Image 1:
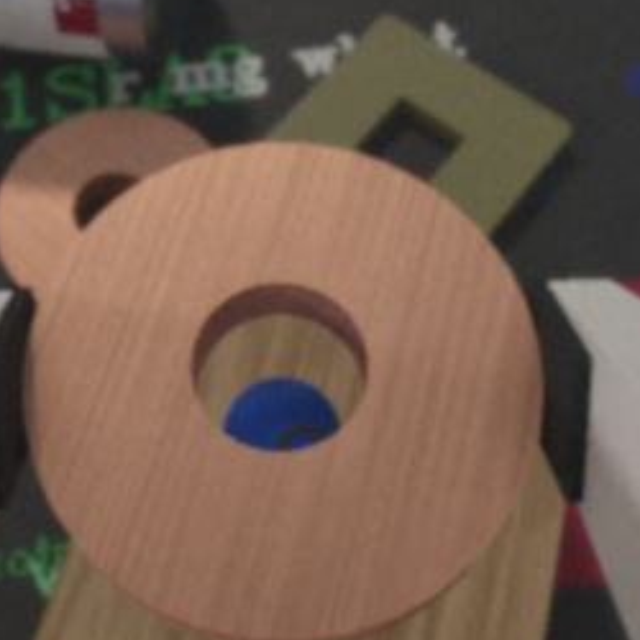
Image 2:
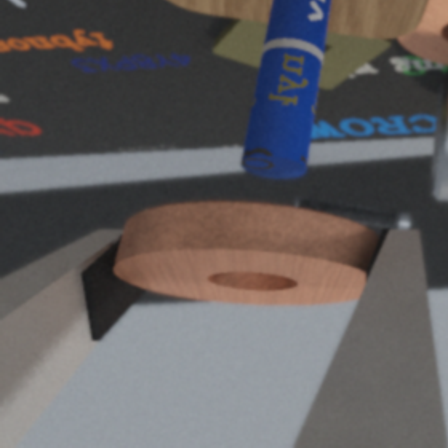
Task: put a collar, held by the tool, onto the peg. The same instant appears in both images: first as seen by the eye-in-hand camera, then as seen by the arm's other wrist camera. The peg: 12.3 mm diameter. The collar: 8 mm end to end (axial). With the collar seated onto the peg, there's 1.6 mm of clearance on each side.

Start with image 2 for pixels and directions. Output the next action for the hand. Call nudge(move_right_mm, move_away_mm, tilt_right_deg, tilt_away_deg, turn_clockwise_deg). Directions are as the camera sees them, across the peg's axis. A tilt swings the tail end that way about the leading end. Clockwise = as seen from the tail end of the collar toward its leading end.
nudge(0.1, 0.3, 0, 0, 0)
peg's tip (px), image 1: (281, 433)
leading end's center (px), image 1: (280, 392)
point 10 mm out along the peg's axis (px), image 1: (280, 403)
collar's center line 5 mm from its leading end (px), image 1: (279, 374)
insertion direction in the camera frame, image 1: [0.05, 0.49, 0.87]
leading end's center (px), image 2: (260, 239)
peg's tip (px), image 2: (273, 167)
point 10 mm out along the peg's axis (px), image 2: (265, 217)
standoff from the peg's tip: 14.2 mm
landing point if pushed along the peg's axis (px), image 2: (273, 167)
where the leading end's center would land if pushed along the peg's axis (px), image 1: (282, 437)
